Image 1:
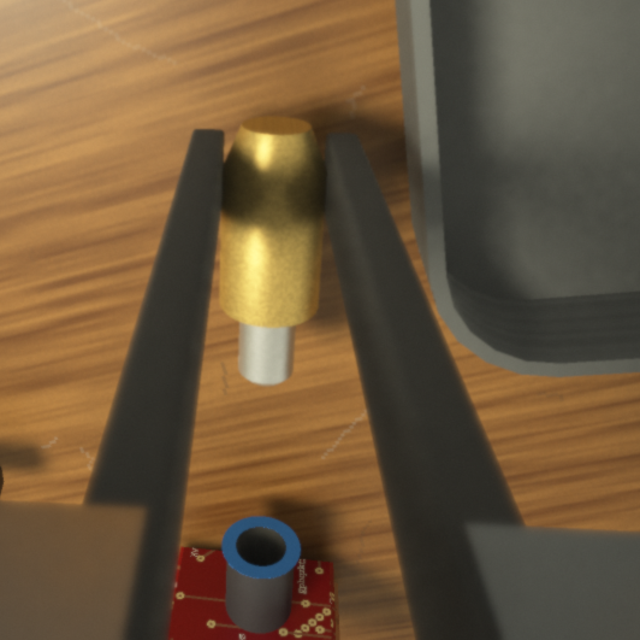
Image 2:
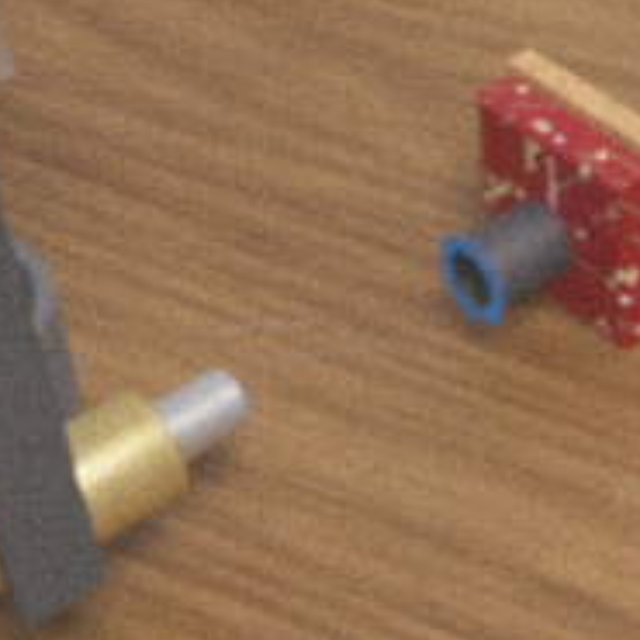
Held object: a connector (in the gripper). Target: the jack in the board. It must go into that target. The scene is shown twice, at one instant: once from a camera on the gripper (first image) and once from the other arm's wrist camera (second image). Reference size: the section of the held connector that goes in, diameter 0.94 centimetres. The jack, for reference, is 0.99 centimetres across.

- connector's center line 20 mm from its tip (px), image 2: [115, 465]
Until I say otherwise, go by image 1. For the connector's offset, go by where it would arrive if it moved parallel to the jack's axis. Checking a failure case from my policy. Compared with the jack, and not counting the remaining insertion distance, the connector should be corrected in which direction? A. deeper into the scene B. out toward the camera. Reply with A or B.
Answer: A
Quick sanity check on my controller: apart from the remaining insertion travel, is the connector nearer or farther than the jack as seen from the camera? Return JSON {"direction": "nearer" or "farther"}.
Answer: {"direction": "nearer"}
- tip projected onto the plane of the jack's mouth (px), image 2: [470, 255]
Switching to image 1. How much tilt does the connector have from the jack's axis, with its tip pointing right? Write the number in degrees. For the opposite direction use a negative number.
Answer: 0
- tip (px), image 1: [265, 374]
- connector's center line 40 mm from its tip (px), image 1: [275, 151]
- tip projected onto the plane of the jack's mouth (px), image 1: [256, 567]
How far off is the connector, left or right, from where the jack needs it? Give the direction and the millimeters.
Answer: 0.6 mm left
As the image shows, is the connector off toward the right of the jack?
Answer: No
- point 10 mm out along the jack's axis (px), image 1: [262, 505]
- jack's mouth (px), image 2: [470, 280]
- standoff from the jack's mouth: 42.6 mm
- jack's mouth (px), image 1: [261, 546]
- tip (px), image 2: [238, 392]
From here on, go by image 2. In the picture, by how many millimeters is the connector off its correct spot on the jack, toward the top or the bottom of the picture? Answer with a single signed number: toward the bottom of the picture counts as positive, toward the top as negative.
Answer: -3.2 mm
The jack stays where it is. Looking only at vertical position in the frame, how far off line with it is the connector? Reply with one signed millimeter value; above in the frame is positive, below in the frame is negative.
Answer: +3.2 mm
